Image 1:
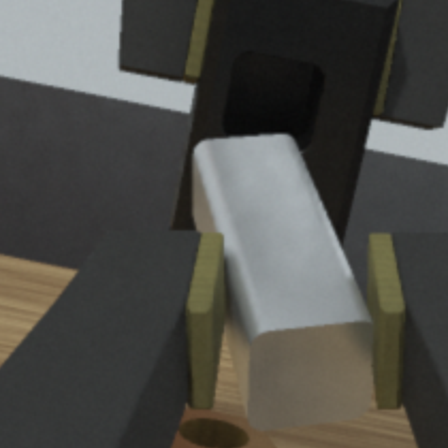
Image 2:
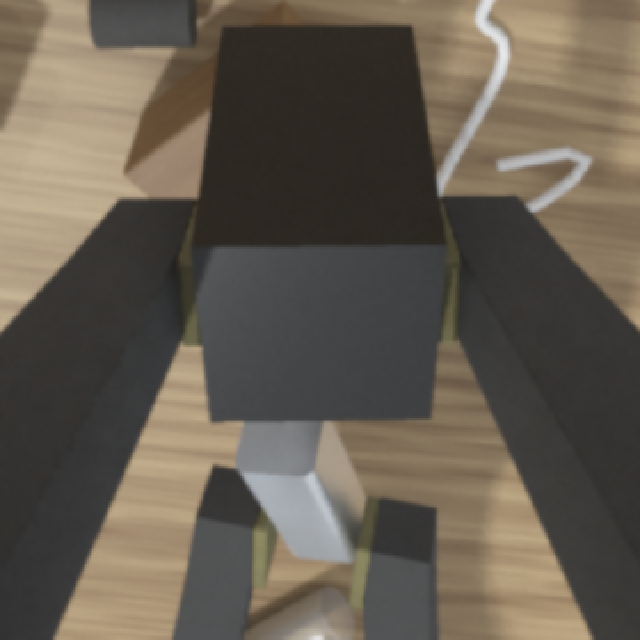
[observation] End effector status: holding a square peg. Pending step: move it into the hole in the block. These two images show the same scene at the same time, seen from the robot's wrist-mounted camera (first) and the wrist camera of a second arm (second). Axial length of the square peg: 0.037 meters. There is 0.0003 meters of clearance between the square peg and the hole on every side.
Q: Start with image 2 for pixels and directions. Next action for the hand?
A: Swing the square peg's tail end 12 degrees left and 12 degrees closer to the camera, pivoting on its leading end. Twist it 12 degrees clockwise, as seen from its tail end. Shift the square peg 4.0 mm right and 3.8 mm closer to the camera. Then guide it straight in.

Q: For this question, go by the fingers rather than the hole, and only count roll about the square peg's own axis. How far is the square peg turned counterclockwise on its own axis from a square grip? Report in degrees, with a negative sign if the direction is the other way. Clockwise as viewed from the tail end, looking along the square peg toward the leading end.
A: -2
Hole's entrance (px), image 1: (273, 103)
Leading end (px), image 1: (244, 181)
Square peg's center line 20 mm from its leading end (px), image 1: (277, 276)
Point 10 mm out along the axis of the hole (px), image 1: (276, 120)
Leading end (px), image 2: (280, 434)
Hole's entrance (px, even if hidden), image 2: (304, 316)
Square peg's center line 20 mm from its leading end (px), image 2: (308, 487)
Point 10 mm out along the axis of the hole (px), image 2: (305, 367)
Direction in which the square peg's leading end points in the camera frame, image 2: [-0.19, -0.64, -0.75]
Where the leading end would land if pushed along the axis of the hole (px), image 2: (274, 297)
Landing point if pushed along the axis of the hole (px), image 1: (240, 121)

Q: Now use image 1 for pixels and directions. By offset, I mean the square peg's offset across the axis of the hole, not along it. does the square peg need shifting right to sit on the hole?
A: yes
